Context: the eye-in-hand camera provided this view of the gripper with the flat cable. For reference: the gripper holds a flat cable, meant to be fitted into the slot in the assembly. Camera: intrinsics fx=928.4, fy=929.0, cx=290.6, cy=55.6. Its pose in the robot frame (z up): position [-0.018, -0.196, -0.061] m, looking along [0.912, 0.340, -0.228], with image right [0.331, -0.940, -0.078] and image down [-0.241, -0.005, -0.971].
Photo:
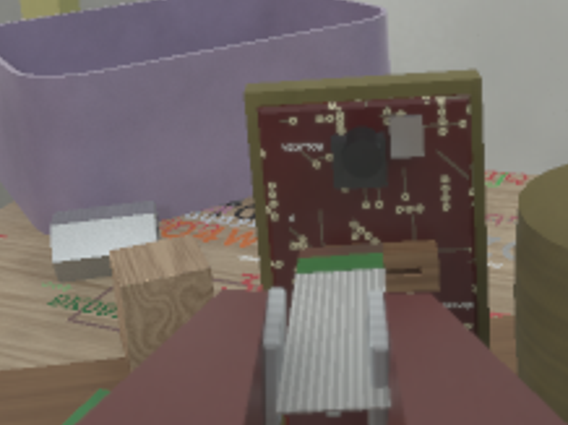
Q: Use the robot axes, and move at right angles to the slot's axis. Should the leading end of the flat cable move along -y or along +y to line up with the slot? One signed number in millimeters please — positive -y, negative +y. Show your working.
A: Move right ≈ 7.0 mm, along [0.28, -0.96, -0.01]
Move farther from the camera ≈ 11.2 mm, along [0.00, 0.01, -1.00]
y: 7.0 × -0.96 + 11.2 × 0.01 = -6.6 mm
Final answer: 6.6
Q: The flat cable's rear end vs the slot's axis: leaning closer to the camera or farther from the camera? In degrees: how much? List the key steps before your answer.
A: If it were straight, the flat cable would be seen about 25° from end-on
It's seen about 24° from end-on
Its rear end leans 25 - 24 = 1° closer to the camera, so its tip points farther from the camera
Final answer: 1° closer
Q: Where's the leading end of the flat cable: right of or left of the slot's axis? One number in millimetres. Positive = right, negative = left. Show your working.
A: Tip at (341, 247), slot at (380, 273)
Gap along the axis ≈ 11.6 mm
Pushed straight in, it lands at (340, 220)
Its miss has a component of 36.8 px left
Scale that way ≈ 5.28 px/mm
Offset = 36.8 / 5.28 = 7.0 mm
Final answer: -7.0
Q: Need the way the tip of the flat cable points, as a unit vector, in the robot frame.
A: [0.96, 0.26, -0.02]
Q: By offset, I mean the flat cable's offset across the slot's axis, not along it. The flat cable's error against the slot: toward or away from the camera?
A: Toward
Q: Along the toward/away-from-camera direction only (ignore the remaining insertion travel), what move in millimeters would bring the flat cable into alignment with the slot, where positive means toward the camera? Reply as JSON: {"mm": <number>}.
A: {"mm": -11.2}
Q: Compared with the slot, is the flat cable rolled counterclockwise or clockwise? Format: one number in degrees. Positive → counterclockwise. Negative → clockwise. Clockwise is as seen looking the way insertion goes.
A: 2
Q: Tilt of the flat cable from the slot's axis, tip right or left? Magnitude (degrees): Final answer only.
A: 1° right
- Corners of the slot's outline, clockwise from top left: (340, 273), (420, 269), (420, 274), (341, 278)
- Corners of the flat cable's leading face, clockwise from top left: (300, 248), (381, 242), (381, 245), (300, 251)
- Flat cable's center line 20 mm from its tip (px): (338, 300)
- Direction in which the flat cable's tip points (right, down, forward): [0.07, -0.22, 0.97]
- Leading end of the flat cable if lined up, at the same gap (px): (383, 303)
